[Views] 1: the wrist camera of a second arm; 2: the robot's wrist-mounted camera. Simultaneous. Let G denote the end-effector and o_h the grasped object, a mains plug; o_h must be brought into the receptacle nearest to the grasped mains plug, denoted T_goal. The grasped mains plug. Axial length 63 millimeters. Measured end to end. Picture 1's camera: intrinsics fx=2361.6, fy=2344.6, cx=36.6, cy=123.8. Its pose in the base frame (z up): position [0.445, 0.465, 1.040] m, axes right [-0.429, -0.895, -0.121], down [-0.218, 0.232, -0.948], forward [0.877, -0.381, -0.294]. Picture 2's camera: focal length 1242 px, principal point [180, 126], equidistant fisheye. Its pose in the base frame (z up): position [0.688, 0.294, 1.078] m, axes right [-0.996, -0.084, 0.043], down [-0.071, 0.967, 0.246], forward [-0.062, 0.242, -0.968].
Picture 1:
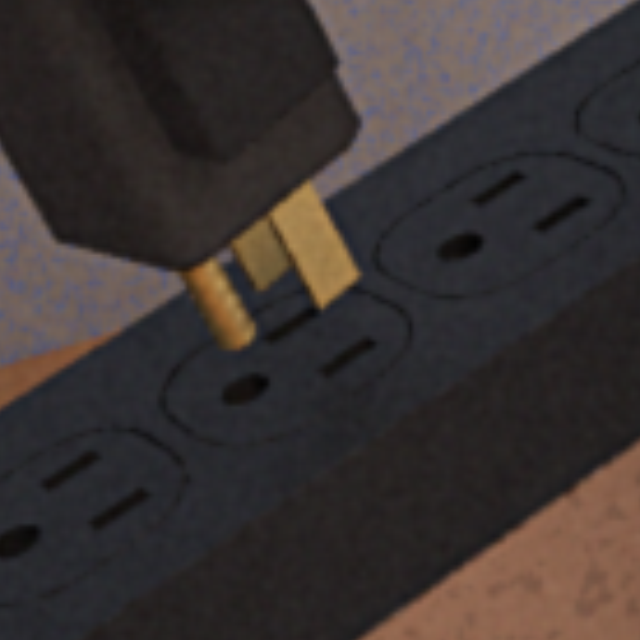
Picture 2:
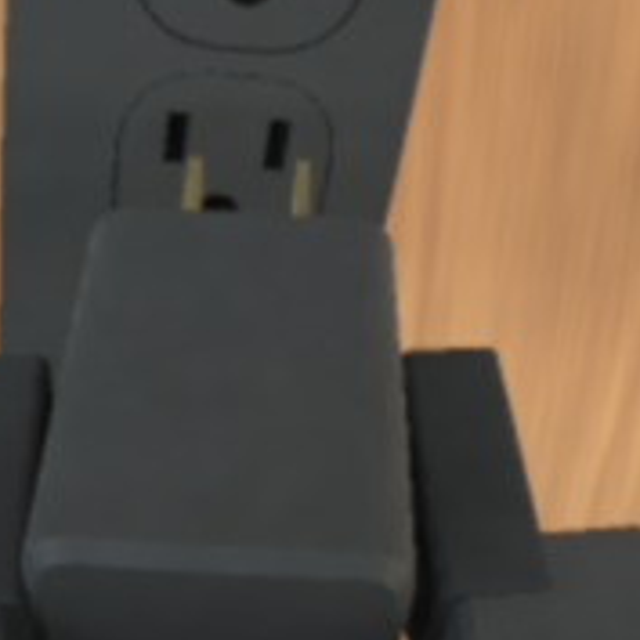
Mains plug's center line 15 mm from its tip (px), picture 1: [218, 207]
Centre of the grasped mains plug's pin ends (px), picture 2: [247, 211]
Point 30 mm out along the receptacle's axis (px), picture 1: [194, 155]
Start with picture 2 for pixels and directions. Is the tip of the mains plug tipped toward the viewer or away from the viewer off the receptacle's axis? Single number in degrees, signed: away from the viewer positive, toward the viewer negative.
-2.4
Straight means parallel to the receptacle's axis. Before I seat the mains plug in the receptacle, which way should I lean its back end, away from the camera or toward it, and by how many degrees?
Toward the camera, by 2.4 degrees.
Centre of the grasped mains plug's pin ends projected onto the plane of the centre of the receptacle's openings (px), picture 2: [243, 173]
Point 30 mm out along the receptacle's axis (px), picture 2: [233, 329]
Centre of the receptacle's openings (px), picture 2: [221, 175]
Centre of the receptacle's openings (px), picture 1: [284, 363]
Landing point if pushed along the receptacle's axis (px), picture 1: [300, 368]
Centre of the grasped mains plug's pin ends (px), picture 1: [275, 311]
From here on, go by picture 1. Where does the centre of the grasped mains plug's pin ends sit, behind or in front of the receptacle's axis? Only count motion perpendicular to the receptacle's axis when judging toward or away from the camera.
In front
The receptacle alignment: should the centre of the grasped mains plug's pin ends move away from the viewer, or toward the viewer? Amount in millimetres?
2 mm away
